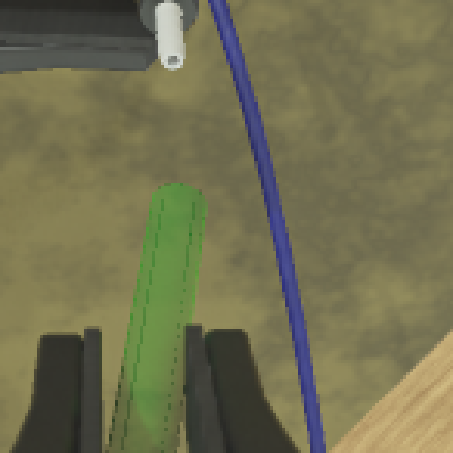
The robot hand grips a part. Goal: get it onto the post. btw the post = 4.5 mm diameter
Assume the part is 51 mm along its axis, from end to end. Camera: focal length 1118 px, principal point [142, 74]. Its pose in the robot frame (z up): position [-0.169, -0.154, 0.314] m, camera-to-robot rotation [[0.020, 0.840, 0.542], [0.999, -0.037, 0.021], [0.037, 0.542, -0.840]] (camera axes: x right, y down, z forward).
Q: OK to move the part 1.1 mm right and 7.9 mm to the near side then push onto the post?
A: No. Tilt the part's rear end 9° right, pivoting on its leading end. Then make that move, and push it straight on.
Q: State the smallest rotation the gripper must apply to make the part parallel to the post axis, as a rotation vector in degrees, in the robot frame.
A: [-9, 0, 1]
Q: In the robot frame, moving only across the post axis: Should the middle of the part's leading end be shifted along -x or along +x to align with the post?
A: -x
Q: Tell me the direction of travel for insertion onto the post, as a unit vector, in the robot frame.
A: [-0.06, 0.00, -1.00]
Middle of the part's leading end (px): [179, 202]
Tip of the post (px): [172, 60]
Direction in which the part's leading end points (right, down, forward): [0.13, -0.59, 0.80]
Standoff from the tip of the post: 25.2 mm
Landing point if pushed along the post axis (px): [169, 99]
